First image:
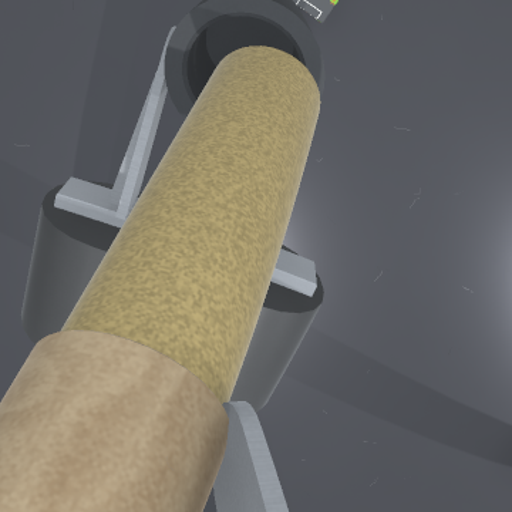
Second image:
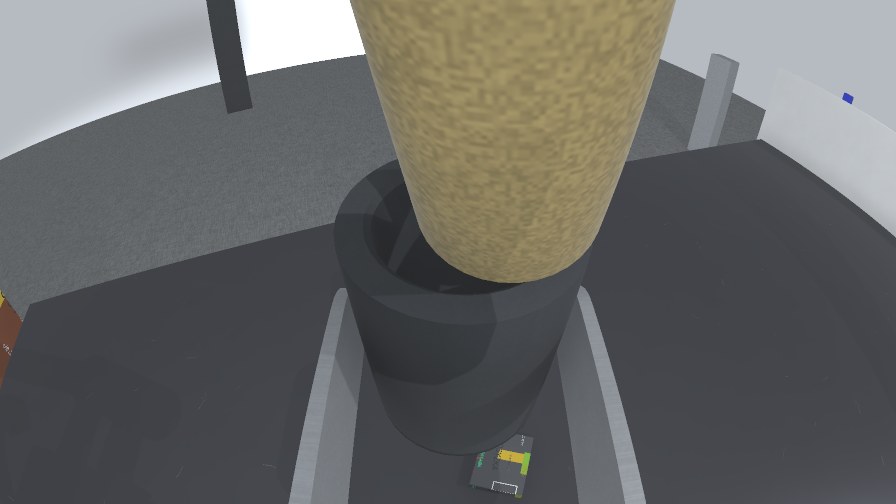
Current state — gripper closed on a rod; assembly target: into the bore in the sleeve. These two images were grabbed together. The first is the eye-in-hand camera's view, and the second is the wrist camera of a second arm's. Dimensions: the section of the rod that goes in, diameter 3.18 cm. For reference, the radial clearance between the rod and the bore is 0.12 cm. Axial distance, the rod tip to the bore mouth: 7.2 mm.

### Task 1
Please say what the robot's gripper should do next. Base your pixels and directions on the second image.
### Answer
Tilt the rod's back end 4° right and 18° away from the camera, pivoting on its tip. Move the rod 7.7 mm left and 2.0 mm away from the camera. Then push it straight in.
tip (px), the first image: (265,96)
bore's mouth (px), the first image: (244,73)
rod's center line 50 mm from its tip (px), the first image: (220,201)
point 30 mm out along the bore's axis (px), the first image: (239,98)
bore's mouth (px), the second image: (463,215)
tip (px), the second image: (509,194)
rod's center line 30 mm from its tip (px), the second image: (512,43)
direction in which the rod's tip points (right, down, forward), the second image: [0.11, 0.47, 0.88]
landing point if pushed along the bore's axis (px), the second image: (505,226)
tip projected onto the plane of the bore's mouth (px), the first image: (265,90)

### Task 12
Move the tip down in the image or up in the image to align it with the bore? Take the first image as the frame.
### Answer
up

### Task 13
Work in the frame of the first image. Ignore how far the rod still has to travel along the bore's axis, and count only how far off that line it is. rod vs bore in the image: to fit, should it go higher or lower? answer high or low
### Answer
high

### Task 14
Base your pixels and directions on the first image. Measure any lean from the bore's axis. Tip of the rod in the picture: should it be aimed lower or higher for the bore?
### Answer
lower

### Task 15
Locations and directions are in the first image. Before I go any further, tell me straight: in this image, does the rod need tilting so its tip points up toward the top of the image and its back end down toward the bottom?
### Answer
No
